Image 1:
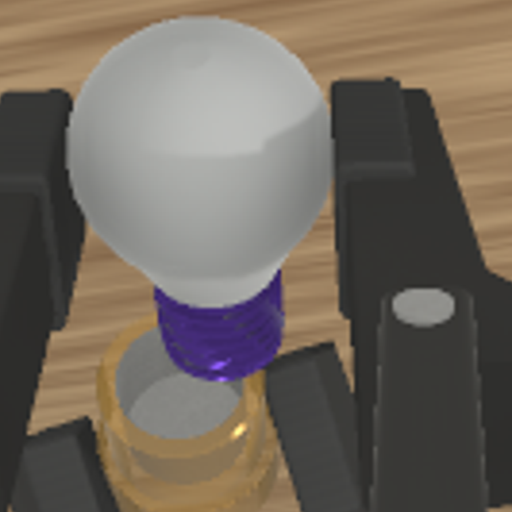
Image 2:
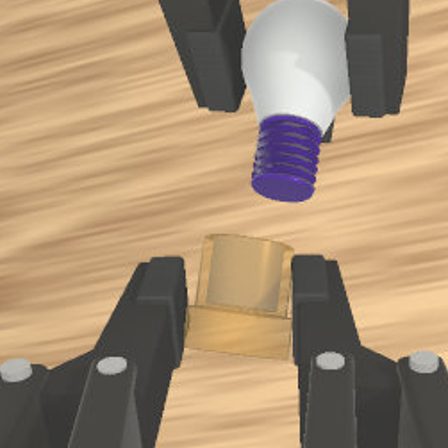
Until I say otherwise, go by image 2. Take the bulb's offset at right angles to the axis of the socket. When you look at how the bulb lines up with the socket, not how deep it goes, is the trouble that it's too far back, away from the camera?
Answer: No
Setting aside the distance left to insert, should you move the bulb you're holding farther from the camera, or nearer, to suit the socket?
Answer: Farther
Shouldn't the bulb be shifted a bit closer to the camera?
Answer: No
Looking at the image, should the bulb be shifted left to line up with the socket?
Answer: Yes
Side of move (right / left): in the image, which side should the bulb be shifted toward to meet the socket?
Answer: Left
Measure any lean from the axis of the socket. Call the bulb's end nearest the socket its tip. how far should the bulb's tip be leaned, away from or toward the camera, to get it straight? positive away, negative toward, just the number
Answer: +9°
